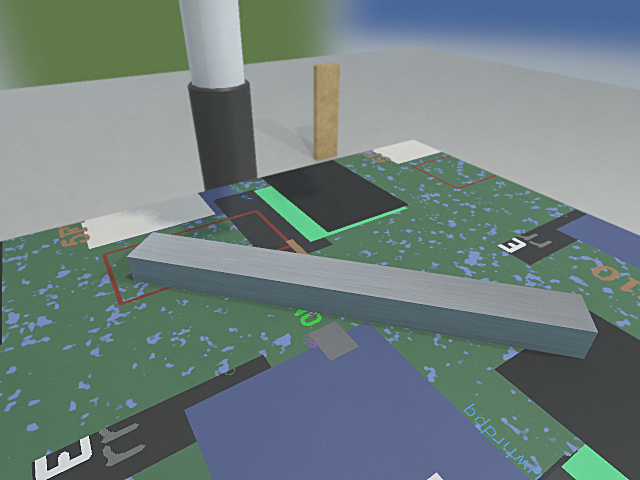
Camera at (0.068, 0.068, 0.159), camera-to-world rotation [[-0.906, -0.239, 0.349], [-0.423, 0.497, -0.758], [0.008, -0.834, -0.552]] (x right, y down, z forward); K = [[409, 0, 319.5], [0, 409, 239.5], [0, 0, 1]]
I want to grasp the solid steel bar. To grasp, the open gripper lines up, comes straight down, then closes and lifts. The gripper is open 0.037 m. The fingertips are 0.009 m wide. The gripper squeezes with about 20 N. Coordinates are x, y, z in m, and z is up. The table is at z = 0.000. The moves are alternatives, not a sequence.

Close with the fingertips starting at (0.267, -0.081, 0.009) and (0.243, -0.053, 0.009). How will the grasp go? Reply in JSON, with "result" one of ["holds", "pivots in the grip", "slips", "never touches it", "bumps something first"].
{"result": "slips"}

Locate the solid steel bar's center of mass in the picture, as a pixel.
(340, 287)

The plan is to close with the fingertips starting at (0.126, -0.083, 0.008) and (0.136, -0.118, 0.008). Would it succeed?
Yes.

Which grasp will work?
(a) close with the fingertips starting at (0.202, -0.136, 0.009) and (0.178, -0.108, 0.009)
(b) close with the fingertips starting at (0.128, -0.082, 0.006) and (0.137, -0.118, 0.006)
(b)

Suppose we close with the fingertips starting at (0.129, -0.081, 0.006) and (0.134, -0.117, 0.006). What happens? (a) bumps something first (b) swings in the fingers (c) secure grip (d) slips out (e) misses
c

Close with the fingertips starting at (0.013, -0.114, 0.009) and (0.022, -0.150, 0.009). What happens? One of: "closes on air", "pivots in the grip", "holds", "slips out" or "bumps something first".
bumps something first

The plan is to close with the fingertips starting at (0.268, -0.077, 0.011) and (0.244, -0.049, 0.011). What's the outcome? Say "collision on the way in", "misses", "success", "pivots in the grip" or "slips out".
slips out

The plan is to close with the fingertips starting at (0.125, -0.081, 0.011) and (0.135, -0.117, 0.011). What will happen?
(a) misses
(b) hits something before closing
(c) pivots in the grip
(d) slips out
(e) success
e

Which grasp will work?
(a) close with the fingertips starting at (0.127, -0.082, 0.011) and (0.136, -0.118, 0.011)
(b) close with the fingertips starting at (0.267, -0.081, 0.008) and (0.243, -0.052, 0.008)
(a)
